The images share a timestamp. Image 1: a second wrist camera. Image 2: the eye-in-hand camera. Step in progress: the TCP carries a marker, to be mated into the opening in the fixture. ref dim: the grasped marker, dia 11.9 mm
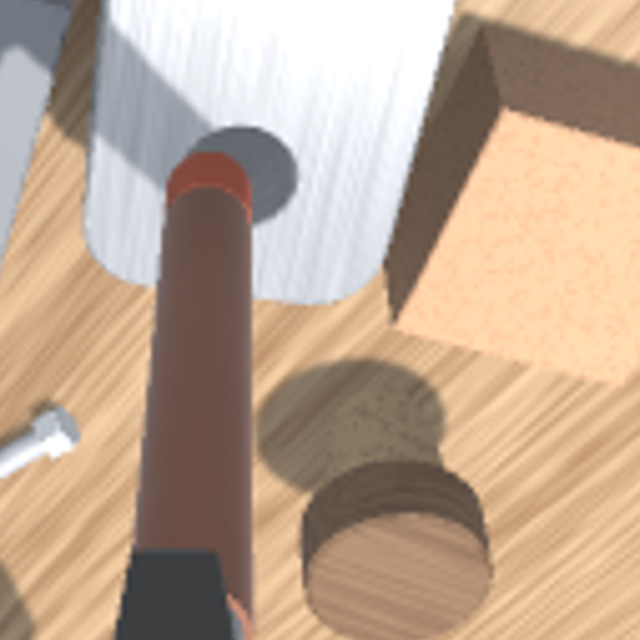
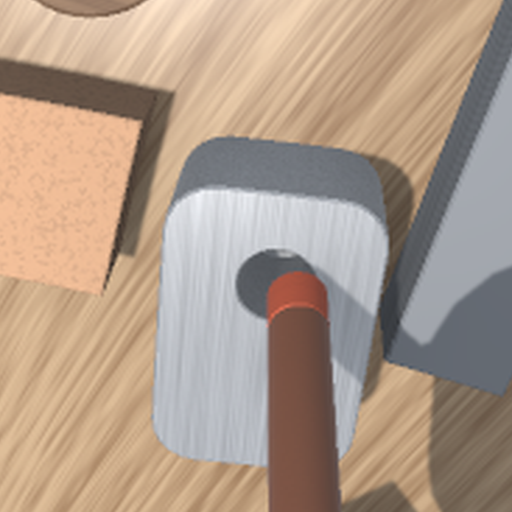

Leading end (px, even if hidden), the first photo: (208, 189)
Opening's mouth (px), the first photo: (238, 179)
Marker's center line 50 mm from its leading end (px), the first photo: (200, 367)
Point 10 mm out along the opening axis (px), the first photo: (240, 220)
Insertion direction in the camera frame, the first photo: [0.00, -0.74, 0.67]
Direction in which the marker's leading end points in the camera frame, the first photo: [0.04, -0.61, 0.79]
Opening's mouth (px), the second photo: (276, 286)
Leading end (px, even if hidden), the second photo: (297, 293)
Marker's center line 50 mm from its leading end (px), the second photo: (303, 467)
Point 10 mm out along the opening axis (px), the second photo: (274, 307)
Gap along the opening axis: 2.9 mm
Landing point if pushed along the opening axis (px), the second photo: (297, 286)
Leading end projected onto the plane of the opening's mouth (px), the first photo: (208, 177)
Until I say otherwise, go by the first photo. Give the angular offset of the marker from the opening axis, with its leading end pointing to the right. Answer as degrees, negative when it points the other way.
1
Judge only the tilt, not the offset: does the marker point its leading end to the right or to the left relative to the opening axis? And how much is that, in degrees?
Right, 1°
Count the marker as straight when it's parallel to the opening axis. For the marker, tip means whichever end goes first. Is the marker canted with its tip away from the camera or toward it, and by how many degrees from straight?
Tip away from the camera, 10°
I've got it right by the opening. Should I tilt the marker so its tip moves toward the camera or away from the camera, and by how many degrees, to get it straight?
Tip toward the camera, 10°
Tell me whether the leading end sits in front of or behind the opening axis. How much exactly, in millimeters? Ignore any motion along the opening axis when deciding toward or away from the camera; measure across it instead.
In front, 0.4 mm
